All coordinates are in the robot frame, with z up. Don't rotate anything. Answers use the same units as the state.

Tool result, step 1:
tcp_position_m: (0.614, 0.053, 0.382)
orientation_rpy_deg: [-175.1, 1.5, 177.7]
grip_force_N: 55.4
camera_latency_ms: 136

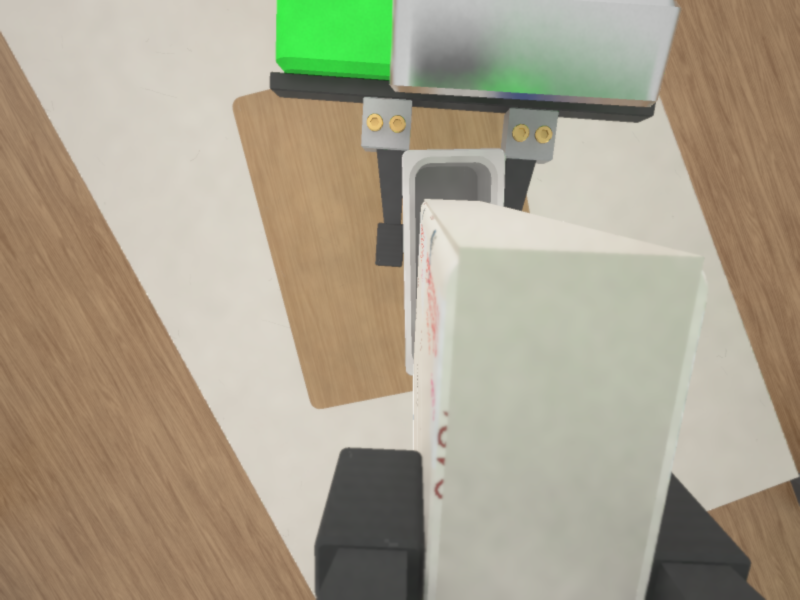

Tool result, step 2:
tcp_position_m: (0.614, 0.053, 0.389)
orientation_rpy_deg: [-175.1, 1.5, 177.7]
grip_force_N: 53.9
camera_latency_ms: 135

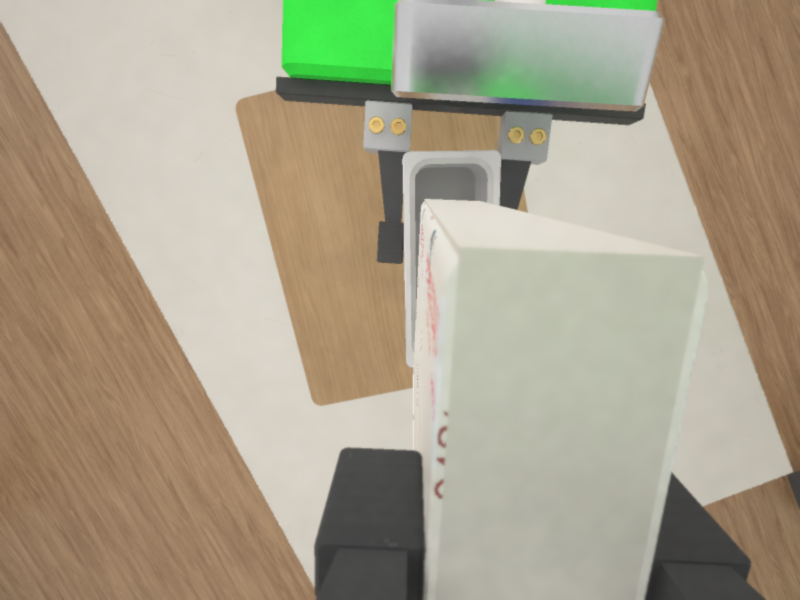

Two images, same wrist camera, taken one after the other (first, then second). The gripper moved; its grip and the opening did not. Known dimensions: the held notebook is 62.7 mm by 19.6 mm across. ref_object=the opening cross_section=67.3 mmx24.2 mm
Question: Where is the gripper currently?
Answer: (0.614, 0.053, 0.389)

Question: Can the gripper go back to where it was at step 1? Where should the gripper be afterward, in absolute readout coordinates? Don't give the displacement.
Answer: (0.614, 0.053, 0.382)
